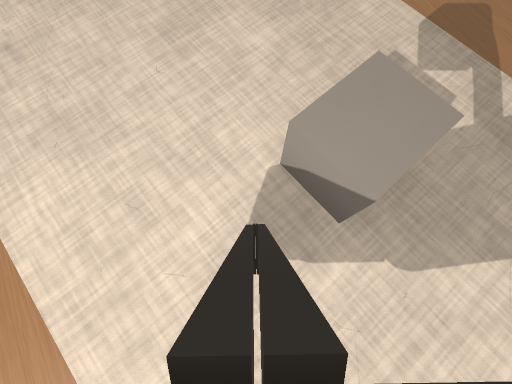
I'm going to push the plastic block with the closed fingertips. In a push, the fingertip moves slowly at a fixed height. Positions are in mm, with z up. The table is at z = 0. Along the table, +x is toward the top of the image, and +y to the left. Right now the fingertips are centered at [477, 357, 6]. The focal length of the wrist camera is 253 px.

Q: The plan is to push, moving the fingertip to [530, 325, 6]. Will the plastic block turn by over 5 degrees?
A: Yes

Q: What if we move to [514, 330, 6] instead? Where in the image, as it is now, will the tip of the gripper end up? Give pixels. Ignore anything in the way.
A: [296, 180]

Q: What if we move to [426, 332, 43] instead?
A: [314, 343]
